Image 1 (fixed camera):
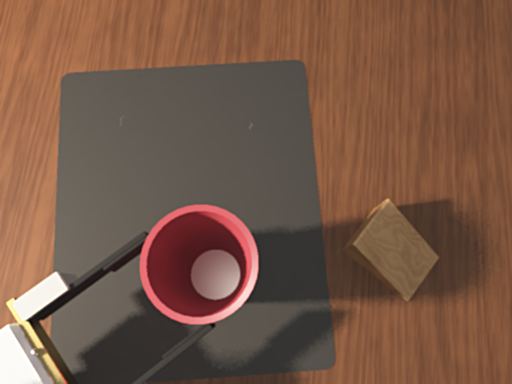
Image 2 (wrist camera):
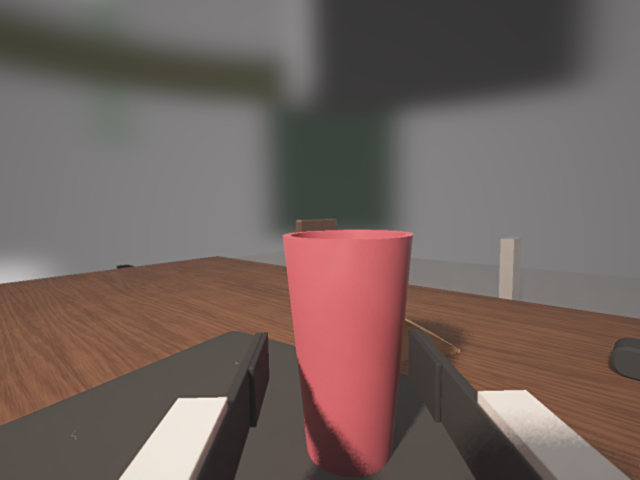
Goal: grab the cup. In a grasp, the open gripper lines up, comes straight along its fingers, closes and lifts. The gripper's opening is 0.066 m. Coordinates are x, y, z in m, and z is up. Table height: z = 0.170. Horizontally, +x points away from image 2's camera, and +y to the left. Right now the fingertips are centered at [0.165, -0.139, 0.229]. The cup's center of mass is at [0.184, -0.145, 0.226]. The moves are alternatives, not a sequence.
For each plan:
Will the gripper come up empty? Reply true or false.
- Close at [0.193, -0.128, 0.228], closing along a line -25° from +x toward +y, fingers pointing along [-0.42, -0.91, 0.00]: true
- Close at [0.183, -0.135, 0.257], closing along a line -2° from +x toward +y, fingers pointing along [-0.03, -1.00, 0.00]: false
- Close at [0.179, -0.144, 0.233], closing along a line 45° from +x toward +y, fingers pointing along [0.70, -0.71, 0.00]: false
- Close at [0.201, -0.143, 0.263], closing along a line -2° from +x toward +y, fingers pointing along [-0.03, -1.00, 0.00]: true
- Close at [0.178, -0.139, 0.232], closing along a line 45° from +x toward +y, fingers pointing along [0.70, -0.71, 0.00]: false
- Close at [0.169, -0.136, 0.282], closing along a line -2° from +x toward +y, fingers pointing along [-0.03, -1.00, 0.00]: true
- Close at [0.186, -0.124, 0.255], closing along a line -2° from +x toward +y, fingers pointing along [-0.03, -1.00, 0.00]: true
